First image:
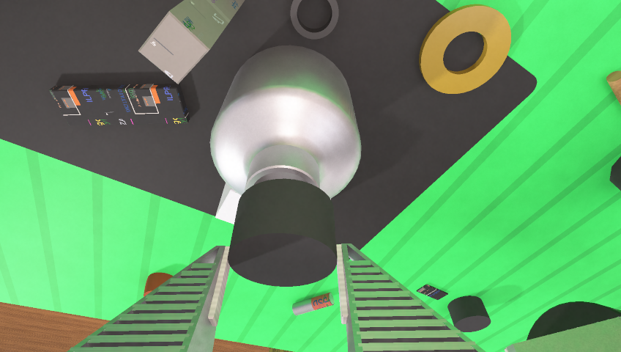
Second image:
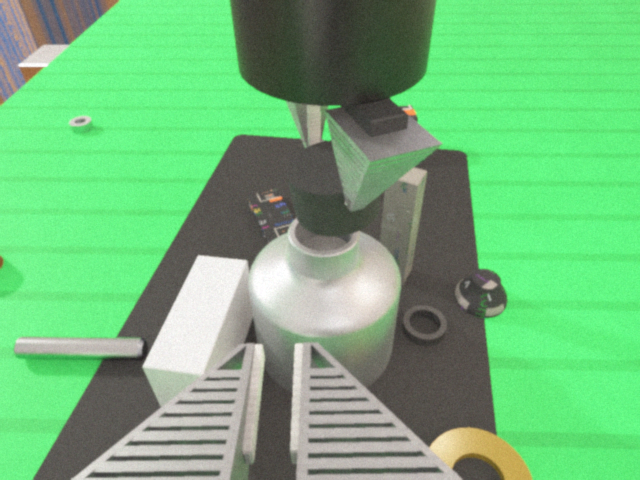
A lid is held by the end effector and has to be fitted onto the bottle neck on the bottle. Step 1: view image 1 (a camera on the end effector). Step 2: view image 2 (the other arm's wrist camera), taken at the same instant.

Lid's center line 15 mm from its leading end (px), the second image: [334, 182]
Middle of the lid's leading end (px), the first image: [286, 210]
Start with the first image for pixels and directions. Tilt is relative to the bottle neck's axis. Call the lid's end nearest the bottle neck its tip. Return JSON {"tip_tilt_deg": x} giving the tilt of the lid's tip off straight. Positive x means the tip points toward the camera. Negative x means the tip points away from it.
{"tip_tilt_deg": 7}
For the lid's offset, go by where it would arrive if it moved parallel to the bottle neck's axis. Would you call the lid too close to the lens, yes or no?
Yes
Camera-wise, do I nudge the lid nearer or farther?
farther
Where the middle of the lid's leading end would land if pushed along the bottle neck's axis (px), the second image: [337, 231]
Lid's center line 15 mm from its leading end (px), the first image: [284, 240]
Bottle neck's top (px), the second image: [323, 230]
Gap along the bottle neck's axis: 15 mm
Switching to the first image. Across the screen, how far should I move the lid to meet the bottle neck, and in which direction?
2 mm to the left
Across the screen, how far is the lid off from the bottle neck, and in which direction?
2 mm to the right
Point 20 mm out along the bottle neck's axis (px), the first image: [279, 227]
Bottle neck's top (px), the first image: [282, 196]
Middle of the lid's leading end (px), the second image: [337, 207]
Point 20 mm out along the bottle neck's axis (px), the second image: [323, 199]
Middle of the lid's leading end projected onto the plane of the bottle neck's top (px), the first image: [287, 186]
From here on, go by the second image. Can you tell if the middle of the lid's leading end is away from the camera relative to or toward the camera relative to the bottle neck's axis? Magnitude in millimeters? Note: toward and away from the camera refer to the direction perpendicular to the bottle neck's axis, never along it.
0 mm
